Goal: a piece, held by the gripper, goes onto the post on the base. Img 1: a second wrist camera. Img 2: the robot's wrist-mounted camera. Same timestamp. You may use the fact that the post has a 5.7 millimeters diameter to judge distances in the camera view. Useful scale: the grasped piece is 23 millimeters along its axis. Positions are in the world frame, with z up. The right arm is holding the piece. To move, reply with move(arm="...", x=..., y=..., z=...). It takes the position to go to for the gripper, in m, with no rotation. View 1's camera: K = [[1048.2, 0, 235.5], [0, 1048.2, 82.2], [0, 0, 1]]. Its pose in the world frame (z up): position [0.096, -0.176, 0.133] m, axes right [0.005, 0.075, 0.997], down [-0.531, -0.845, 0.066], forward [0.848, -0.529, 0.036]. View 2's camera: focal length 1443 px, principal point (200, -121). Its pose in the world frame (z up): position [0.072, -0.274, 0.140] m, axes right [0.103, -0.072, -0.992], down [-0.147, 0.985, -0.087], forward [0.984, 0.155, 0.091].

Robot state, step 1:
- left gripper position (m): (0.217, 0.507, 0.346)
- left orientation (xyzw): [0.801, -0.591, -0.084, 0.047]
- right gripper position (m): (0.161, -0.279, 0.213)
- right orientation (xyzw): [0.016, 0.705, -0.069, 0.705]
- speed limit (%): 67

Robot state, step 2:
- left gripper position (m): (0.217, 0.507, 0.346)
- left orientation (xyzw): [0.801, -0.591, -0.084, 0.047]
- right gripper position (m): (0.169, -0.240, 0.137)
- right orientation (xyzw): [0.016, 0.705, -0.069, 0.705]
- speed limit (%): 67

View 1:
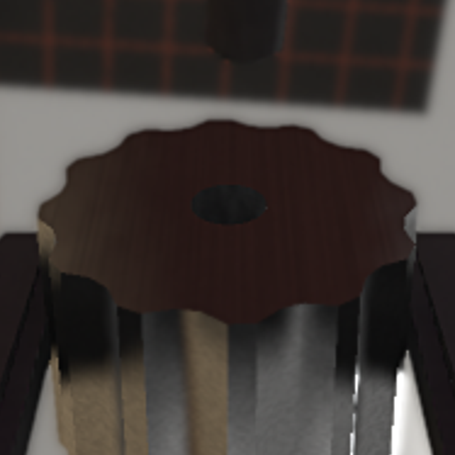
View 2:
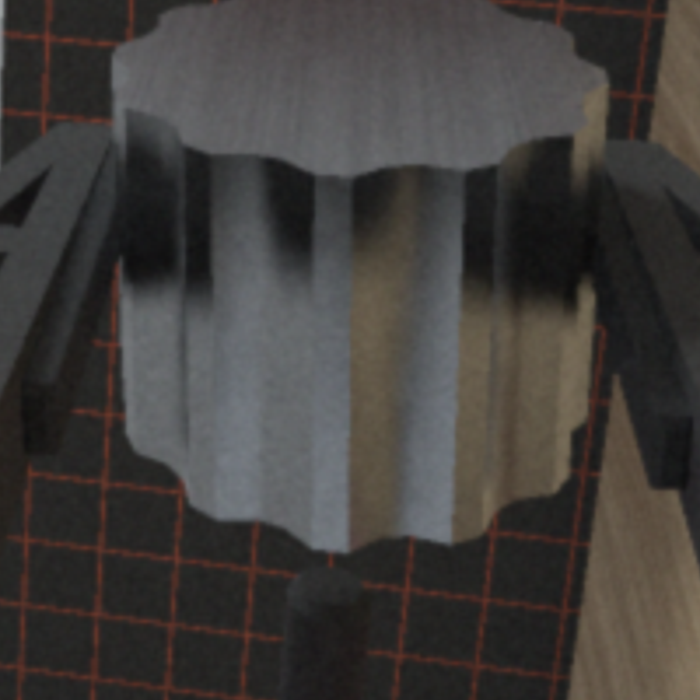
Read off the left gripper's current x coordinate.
0.217 m

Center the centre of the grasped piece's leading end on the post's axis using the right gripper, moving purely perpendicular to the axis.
move(arm="right", x=0.169, y=-0.240, z=0.137)
